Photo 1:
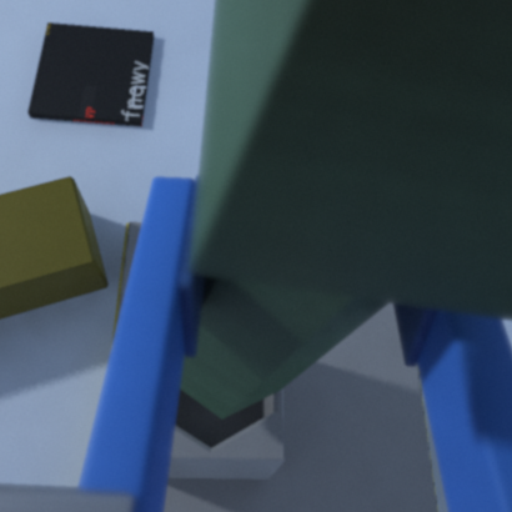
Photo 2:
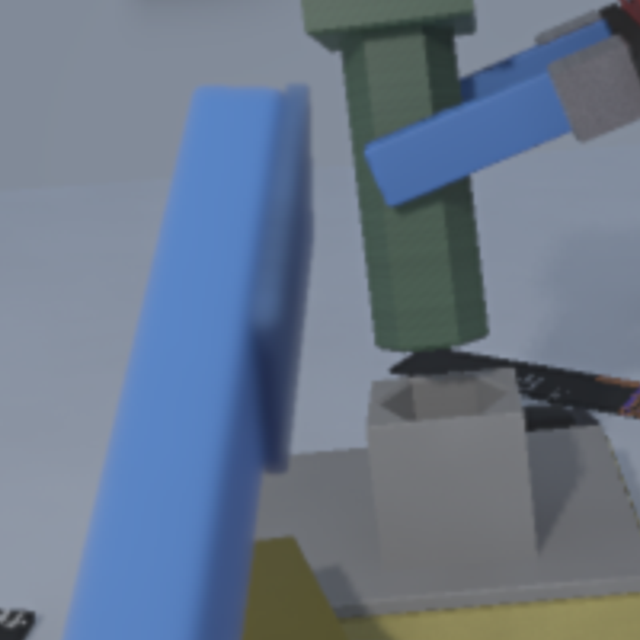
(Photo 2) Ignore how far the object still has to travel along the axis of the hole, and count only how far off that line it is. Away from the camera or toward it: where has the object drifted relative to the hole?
Away from it
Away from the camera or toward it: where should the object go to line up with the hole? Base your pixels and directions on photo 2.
Toward it
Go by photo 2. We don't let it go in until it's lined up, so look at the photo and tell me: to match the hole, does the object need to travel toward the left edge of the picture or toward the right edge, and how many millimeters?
Toward the right edge, 1.3 mm
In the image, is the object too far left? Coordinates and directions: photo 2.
Yes
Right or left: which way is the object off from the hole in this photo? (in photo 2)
It's off to the left.
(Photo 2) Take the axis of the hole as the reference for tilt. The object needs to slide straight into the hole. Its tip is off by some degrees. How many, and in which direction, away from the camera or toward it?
11 degrees, toward the camera.
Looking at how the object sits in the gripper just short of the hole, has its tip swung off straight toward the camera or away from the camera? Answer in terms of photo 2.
Its tip has swung 11° toward the camera.
